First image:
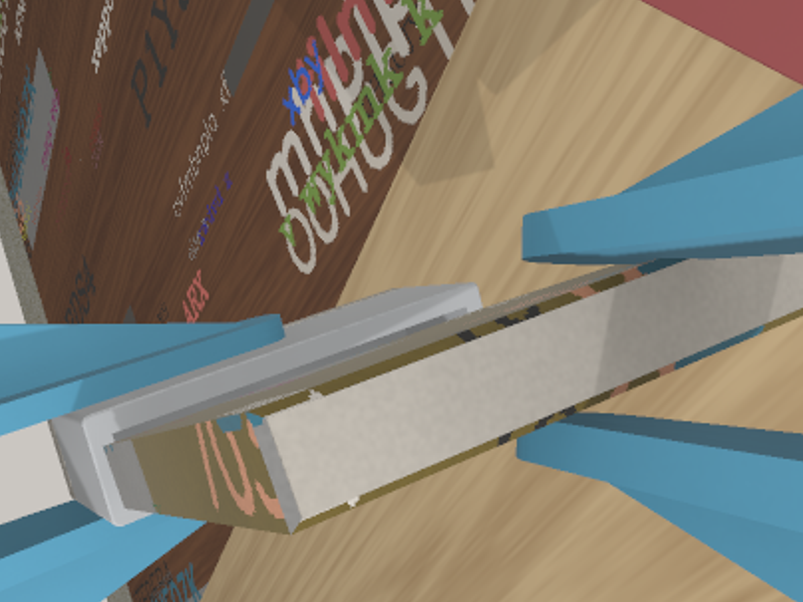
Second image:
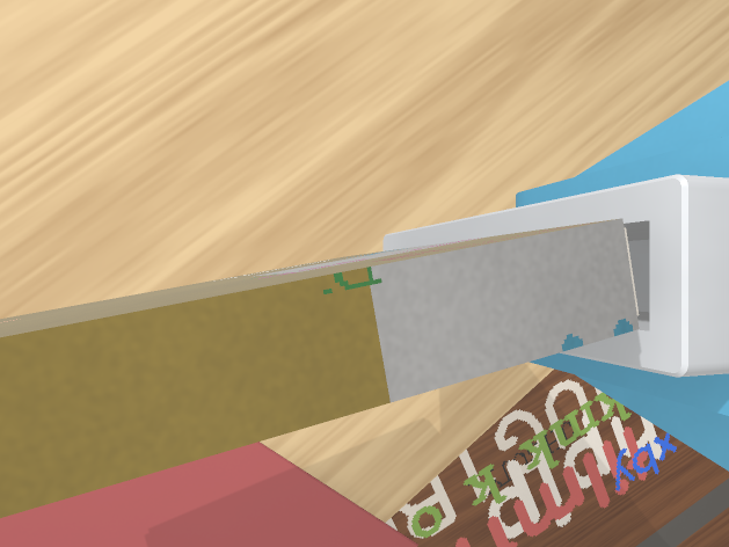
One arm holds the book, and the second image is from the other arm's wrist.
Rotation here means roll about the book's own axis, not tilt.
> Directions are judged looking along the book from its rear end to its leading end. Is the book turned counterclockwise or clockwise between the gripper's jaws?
counterclockwise

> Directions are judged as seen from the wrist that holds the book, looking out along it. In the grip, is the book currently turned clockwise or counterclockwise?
counterclockwise

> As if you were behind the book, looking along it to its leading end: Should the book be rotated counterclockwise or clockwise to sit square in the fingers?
clockwise

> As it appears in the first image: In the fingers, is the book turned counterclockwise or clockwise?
counterclockwise
